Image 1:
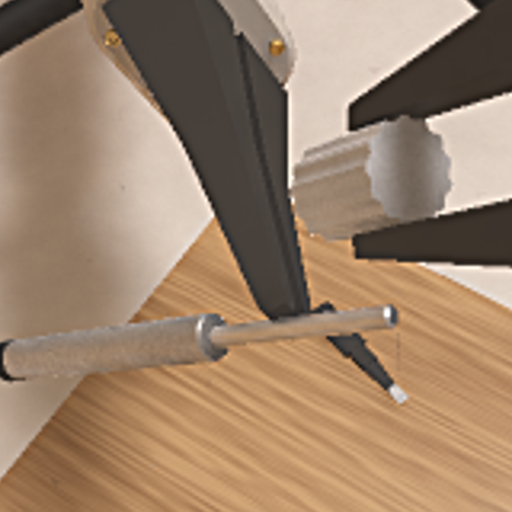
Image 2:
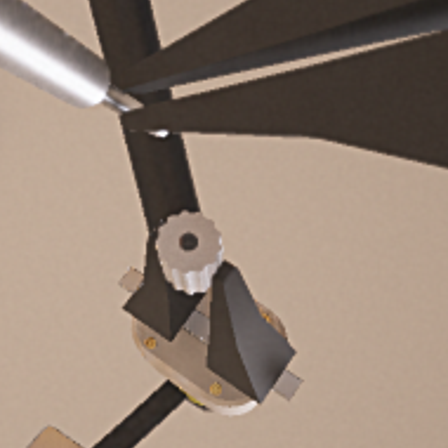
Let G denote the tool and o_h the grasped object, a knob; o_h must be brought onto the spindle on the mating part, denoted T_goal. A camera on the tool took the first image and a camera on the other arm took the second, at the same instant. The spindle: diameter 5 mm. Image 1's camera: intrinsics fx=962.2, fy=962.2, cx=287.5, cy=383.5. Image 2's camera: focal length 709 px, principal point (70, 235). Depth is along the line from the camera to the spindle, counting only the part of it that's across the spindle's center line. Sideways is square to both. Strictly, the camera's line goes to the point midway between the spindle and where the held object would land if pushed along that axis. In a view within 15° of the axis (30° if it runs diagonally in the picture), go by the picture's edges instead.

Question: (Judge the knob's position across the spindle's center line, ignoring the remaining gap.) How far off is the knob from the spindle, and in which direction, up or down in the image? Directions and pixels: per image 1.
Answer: 25.1 mm up
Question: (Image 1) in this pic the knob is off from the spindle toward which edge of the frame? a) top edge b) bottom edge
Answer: a
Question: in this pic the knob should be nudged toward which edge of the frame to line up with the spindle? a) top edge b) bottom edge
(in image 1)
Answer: b
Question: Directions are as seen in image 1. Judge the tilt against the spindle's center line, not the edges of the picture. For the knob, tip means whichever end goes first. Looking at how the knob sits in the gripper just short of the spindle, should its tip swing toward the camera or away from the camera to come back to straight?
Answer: Its tip should swing 19° toward the camera.
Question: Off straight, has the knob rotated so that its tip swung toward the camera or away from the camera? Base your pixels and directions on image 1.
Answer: Away from the camera
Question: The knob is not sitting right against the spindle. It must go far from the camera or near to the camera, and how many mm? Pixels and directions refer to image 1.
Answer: Far from the camera, by 19.5 mm.
